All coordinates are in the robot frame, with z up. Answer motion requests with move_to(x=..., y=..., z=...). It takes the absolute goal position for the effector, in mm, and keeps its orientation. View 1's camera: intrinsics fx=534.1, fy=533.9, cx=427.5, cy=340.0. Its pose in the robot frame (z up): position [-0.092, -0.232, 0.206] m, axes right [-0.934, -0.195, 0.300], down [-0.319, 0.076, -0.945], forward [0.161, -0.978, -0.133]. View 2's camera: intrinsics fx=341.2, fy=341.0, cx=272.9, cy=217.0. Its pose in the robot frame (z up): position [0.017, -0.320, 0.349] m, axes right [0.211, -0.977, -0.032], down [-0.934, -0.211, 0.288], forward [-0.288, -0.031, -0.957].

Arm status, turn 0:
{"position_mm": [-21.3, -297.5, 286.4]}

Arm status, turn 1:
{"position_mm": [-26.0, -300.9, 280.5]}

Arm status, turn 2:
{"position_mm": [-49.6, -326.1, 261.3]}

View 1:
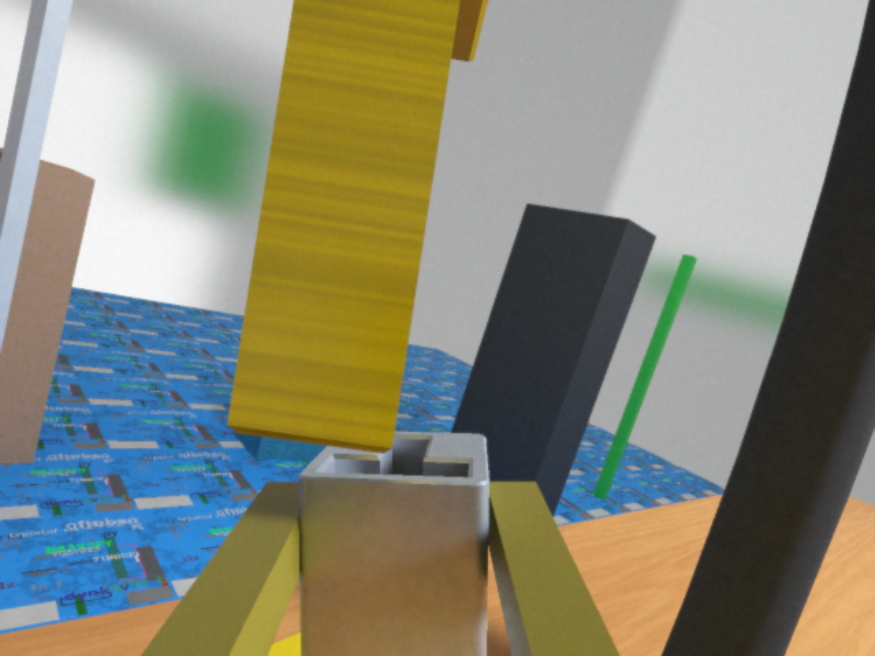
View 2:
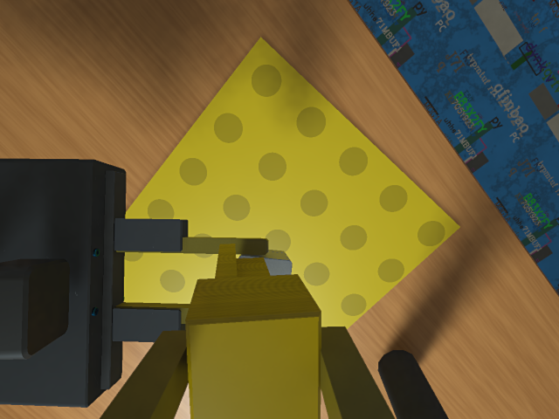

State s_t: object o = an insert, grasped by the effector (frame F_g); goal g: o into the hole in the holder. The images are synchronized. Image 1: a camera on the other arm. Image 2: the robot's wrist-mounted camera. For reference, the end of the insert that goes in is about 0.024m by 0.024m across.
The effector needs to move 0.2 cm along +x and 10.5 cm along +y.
move_to(x=-47.6, y=-221.1, z=261.3)
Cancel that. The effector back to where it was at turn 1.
move_to(x=-26.0, y=-300.9, z=280.5)
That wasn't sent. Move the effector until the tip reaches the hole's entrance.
move_to(x=-61.8, y=-340.2, z=257.9)
